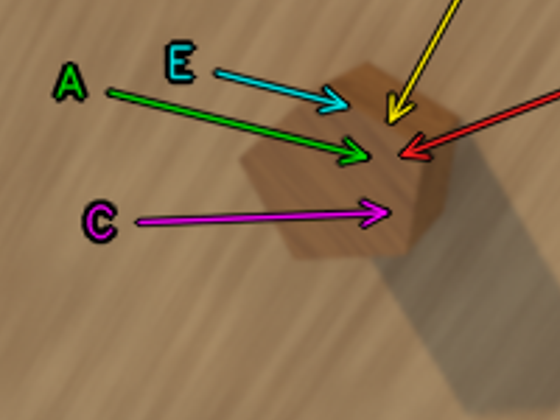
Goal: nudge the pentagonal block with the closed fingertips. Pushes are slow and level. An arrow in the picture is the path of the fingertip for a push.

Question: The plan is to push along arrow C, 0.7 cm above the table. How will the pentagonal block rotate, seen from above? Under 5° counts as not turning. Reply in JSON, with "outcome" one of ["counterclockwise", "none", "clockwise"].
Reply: {"outcome": "counterclockwise"}
